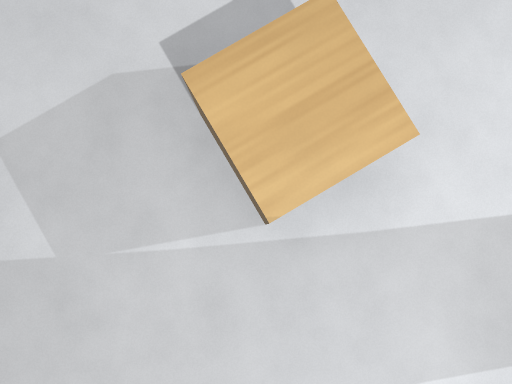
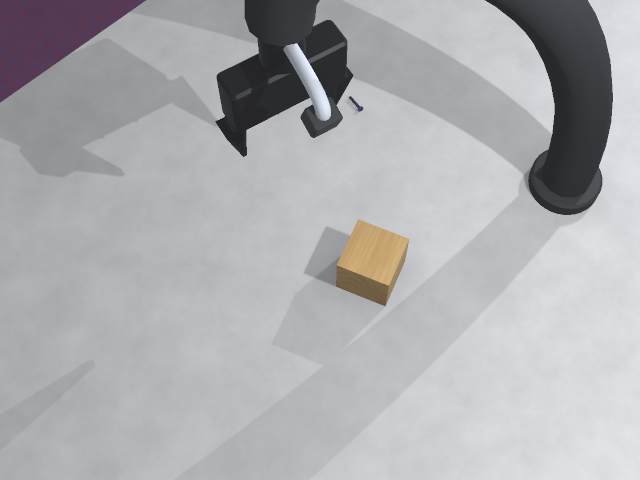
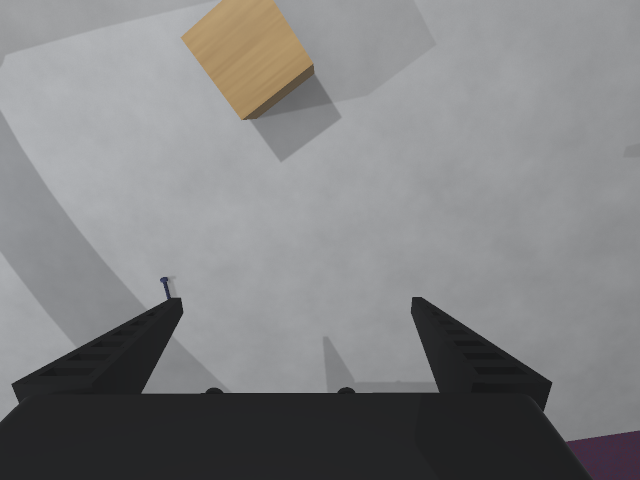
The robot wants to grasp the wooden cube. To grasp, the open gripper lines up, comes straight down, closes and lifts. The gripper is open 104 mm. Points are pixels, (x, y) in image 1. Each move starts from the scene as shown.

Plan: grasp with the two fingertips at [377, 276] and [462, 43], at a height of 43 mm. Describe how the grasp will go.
The fingers miss it, and close on air.

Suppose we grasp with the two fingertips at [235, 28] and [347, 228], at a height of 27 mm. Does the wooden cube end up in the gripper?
Yes

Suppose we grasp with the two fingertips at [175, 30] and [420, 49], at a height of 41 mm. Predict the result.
It slips out as the fingers close.
